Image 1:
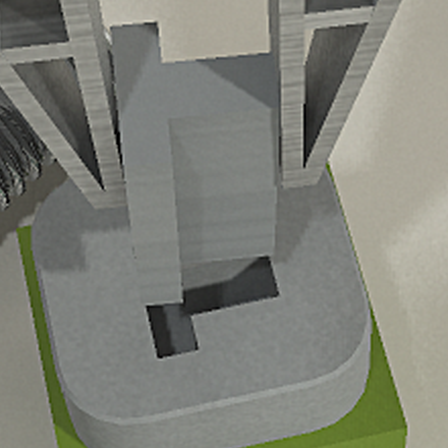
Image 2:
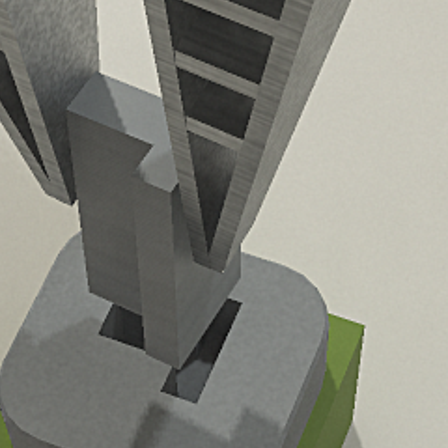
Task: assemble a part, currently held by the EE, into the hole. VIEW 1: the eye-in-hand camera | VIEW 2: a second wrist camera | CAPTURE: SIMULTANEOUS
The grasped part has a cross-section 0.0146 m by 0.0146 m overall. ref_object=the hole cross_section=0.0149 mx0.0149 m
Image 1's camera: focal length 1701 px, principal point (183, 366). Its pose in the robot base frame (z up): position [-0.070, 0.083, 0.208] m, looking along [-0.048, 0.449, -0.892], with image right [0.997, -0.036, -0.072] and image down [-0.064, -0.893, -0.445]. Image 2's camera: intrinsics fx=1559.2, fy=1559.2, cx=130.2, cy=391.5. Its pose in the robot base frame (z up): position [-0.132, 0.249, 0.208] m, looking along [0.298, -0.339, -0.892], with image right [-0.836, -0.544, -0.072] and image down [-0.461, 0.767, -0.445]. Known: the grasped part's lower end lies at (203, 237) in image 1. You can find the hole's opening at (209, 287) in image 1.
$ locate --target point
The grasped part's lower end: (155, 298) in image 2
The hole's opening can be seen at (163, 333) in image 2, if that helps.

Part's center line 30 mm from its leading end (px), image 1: (197, 94)
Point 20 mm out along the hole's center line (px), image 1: (197, 191)
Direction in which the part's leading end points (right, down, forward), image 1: [0.03, 0.36, 0.93]
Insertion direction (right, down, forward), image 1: [0.07, 0.45, 0.89]
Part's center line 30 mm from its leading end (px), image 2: (143, 123)
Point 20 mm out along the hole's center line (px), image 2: (153, 246)
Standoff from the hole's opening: 9.7 mm
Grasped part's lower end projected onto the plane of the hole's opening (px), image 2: (160, 338)
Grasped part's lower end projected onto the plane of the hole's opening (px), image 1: (208, 281)
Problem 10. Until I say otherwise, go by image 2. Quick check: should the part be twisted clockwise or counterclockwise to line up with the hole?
counterclockwise
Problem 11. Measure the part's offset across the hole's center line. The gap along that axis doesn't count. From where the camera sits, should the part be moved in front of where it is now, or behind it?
behind
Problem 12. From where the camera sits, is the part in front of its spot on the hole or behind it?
in front
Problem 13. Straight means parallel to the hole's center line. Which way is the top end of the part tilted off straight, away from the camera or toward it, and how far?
Away from the camera, 6 degrees
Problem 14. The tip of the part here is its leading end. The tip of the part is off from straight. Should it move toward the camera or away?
away
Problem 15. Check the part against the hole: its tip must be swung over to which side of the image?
Right
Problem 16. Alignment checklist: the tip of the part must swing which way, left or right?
right
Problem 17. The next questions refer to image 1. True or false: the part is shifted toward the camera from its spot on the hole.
False
